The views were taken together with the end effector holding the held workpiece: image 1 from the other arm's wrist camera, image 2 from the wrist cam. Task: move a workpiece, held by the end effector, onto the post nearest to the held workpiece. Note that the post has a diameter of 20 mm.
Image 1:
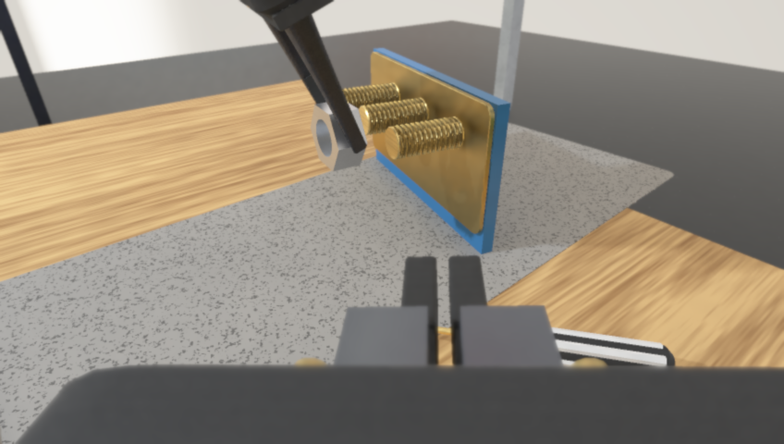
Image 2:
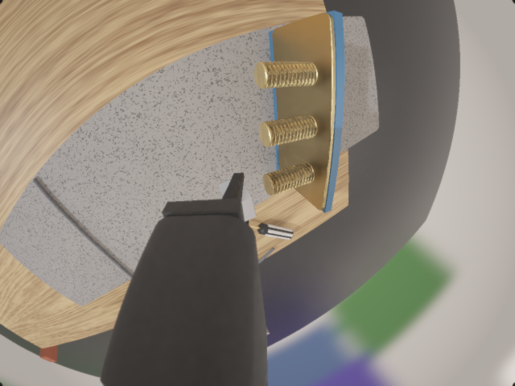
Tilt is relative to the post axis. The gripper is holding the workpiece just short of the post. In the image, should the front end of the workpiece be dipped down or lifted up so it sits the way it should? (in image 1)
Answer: down
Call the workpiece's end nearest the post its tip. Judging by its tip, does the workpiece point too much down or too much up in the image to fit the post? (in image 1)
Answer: up
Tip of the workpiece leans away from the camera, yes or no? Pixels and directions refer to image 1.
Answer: Yes
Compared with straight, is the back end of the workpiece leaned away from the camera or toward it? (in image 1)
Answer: Toward the camera
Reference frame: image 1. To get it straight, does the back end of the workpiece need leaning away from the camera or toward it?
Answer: Away from the camera
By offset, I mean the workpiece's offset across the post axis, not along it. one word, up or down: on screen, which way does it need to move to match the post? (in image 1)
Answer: down
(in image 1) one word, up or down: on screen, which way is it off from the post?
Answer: up
